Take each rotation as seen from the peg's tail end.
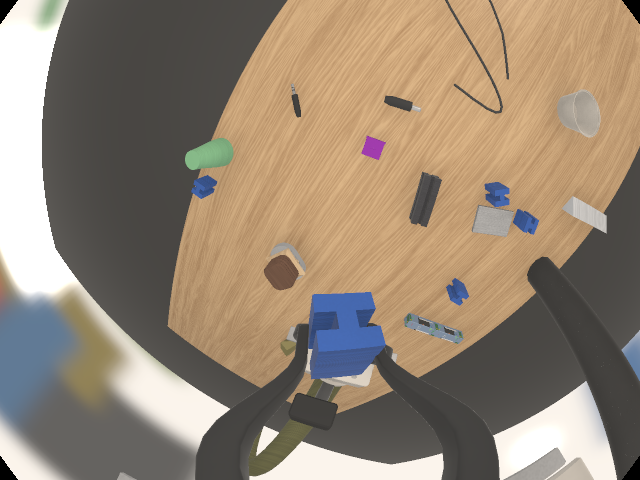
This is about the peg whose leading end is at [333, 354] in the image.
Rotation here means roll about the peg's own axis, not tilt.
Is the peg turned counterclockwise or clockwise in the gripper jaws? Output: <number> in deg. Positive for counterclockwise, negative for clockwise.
6
